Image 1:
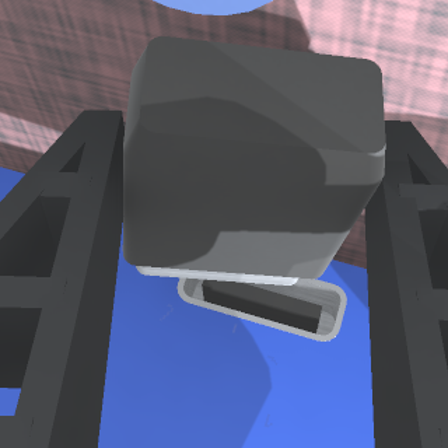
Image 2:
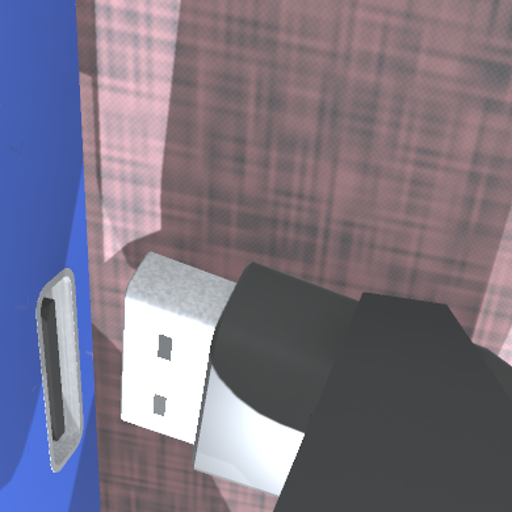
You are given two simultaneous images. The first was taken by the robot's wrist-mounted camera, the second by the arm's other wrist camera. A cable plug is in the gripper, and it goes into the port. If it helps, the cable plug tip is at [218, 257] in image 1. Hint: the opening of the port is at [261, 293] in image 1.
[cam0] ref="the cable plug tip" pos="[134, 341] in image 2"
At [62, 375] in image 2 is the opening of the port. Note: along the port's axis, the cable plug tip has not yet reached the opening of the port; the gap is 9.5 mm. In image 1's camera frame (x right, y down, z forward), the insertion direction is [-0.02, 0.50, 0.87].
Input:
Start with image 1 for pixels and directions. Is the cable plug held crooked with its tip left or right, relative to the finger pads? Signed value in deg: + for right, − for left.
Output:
-7
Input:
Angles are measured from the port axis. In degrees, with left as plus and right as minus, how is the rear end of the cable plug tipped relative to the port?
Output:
-8°
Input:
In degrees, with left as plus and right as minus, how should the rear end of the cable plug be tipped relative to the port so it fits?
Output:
+8°
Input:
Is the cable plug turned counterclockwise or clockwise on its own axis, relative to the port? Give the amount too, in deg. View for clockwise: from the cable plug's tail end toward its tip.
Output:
counterclockwise, 16 degrees
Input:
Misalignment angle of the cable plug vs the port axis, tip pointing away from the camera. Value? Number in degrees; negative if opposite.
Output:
3
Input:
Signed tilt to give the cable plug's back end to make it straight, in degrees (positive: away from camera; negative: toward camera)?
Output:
+3°
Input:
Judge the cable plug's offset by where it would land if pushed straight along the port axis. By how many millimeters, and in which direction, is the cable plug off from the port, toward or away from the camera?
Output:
2.6 mm away from the camera
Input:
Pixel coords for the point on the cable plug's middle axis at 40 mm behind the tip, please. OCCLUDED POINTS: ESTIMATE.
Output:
[255, 129]
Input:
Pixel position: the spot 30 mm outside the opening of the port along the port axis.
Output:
[264, 209]
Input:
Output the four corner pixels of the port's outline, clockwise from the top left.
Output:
[196, 251], [343, 292], [330, 338], [180, 294]
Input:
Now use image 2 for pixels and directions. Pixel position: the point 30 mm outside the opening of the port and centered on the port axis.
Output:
[288, 423]
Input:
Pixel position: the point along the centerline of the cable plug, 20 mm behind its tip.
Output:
[286, 395]
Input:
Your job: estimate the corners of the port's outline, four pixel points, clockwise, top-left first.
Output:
[38, 299], [70, 271], [80, 436], [55, 470]
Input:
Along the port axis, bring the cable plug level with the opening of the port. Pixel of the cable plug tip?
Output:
[59, 325]
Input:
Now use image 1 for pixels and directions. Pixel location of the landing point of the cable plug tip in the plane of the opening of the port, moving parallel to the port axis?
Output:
[220, 280]
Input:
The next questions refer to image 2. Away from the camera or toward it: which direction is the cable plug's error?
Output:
Toward the camera.
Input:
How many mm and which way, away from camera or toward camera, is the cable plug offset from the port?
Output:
4.0 mm toward the camera.
